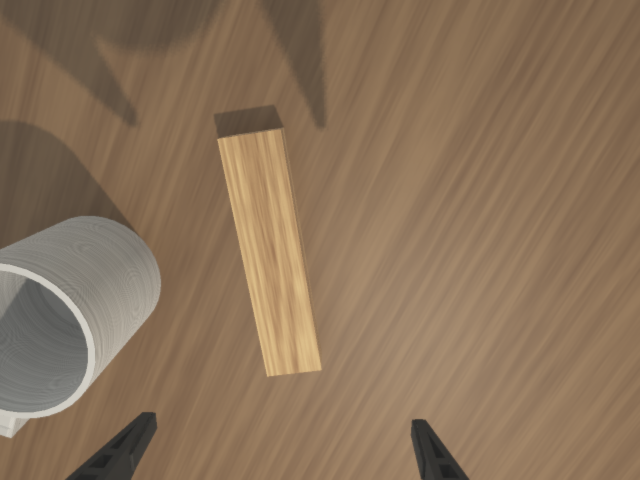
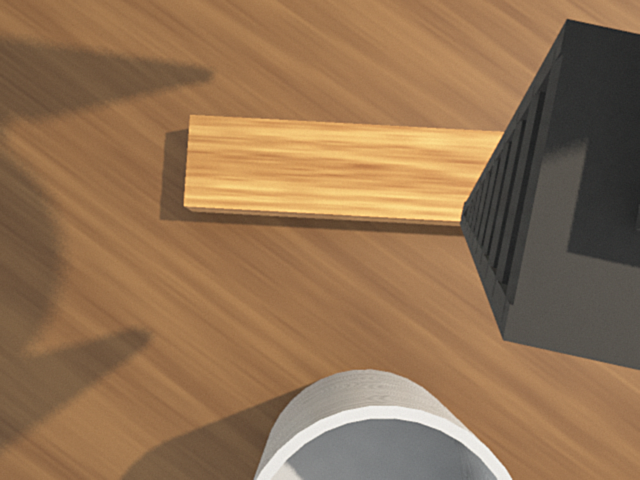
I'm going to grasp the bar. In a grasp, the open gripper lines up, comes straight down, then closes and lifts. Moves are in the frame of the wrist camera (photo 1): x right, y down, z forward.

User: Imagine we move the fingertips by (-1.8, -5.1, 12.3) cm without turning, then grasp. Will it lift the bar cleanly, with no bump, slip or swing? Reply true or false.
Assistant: true

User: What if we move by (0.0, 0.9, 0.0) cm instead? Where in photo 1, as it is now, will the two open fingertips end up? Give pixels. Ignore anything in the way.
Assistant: (156, 444) and (411, 451)

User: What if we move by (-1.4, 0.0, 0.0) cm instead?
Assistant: (117, 420) and (371, 426)

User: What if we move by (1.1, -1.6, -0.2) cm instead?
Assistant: (185, 377) and (443, 383)

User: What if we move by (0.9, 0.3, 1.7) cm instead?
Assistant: (194, 410) and (425, 416)

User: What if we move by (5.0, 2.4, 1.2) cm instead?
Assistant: (298, 471) and (536, 478)

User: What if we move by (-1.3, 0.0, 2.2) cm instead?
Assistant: (143, 398) and (367, 404)
